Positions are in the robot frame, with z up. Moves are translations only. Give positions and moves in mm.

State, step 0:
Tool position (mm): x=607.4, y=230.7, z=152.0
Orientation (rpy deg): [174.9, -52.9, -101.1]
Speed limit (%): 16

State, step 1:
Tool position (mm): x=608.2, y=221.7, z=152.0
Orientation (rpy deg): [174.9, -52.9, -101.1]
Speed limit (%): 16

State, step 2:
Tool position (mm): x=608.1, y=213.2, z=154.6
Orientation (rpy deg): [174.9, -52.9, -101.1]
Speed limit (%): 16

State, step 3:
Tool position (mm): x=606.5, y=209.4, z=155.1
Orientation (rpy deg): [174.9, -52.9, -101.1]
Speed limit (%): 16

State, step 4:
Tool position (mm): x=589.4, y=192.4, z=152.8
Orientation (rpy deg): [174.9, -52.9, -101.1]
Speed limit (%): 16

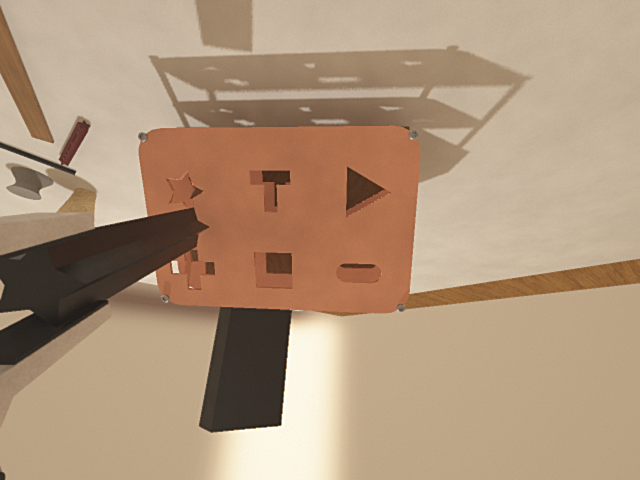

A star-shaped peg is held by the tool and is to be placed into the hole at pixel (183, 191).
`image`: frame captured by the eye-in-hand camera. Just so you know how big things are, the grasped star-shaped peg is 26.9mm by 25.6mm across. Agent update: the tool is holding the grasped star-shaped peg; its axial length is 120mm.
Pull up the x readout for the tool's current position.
589.4

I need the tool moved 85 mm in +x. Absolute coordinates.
x=674.4, y=192.4, z=152.8

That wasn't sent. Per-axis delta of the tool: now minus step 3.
x=-17.1, y=-17.0, z=-2.3
